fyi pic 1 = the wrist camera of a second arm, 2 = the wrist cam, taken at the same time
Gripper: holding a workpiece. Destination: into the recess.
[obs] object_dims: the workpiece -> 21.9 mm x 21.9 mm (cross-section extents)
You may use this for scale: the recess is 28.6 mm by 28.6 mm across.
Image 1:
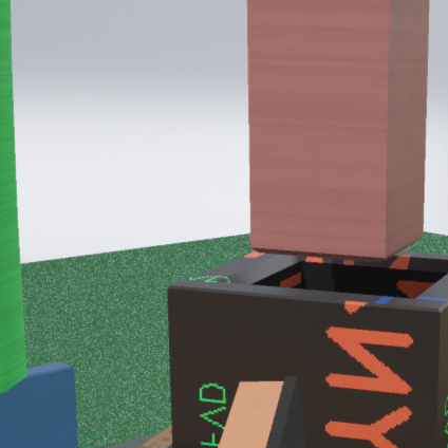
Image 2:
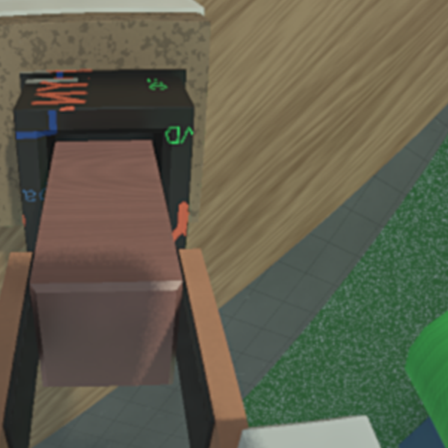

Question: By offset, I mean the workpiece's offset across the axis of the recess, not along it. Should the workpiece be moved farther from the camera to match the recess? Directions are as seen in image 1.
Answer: Yes
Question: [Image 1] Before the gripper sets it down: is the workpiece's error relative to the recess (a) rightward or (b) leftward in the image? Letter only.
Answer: b
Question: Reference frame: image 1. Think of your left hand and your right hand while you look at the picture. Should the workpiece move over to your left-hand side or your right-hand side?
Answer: It should move over to the right-hand side.
